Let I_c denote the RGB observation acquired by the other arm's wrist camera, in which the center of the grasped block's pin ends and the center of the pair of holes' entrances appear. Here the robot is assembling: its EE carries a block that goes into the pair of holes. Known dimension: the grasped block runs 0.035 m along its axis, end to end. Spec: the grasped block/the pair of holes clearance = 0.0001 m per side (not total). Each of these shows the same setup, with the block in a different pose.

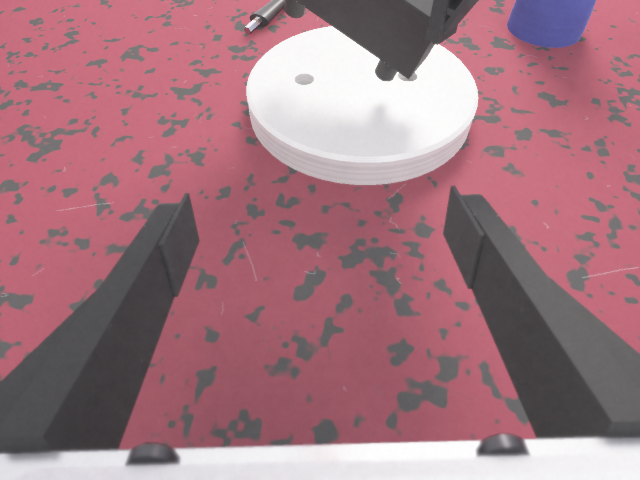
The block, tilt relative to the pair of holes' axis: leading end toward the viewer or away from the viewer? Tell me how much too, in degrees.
away, 10°
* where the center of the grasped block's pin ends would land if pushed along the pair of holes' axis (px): (337, 77)

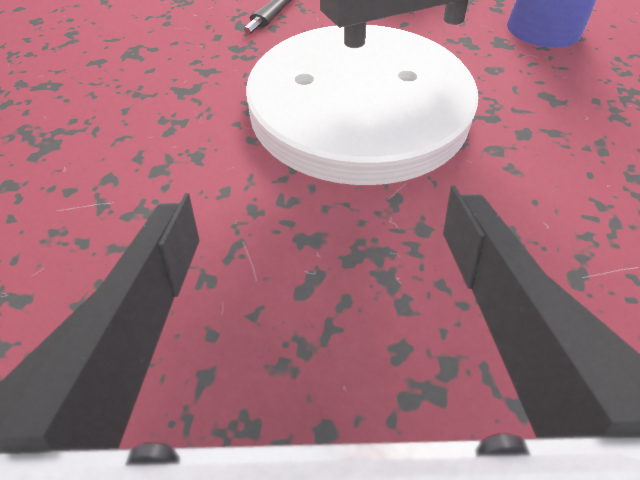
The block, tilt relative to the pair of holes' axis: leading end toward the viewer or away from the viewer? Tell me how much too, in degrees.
toward, 4°
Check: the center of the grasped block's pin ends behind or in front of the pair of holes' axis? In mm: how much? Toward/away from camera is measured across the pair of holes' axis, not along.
behind, 4.2 mm
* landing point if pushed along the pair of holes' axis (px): (398, 75)

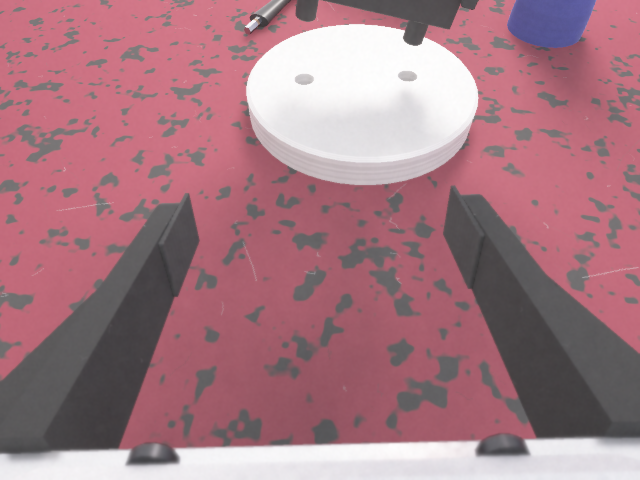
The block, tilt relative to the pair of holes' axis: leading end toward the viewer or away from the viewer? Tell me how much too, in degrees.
toward, 2°
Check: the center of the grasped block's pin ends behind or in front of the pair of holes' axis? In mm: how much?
behind, 6.6 mm
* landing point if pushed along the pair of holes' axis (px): (356, 69)
